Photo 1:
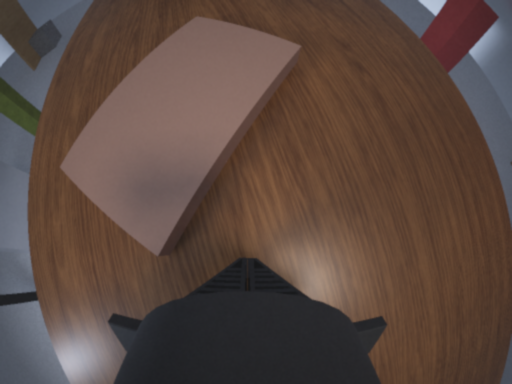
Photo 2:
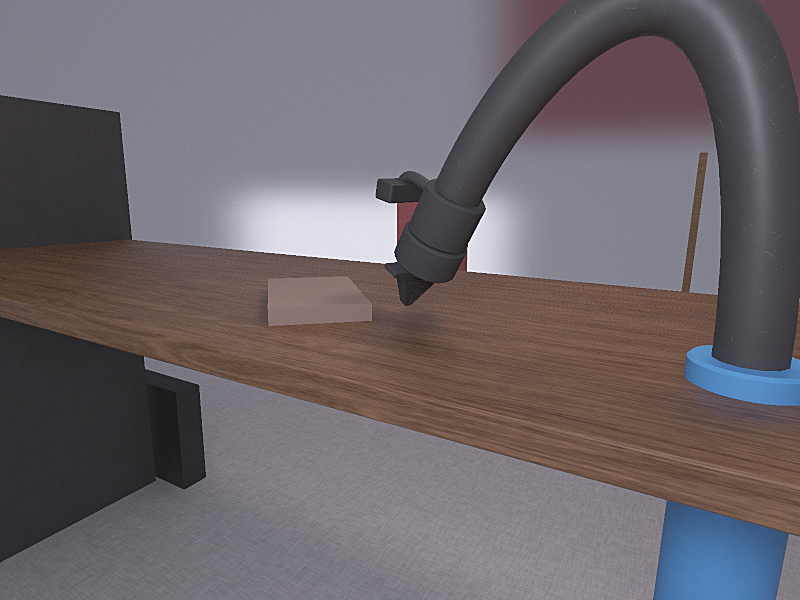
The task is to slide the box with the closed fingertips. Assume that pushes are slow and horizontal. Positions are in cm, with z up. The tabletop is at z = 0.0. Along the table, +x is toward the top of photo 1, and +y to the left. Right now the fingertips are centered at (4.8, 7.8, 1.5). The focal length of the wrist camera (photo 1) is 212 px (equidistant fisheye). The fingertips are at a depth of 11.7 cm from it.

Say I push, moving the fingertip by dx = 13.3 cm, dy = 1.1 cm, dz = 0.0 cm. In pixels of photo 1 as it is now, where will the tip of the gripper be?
(235, 80)

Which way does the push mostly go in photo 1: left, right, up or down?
up

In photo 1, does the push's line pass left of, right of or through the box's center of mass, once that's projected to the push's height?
Right of it

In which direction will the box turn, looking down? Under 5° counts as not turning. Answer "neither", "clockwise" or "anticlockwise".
anticlockwise

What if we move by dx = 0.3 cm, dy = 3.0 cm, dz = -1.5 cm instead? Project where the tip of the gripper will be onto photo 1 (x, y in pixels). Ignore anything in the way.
(201, 258)

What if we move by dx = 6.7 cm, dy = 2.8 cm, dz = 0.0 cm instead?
(204, 156)

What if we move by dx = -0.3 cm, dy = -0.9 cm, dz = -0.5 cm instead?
(262, 270)

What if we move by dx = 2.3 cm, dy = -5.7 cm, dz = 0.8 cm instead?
(344, 224)

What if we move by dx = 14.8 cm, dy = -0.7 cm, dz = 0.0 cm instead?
(258, 68)
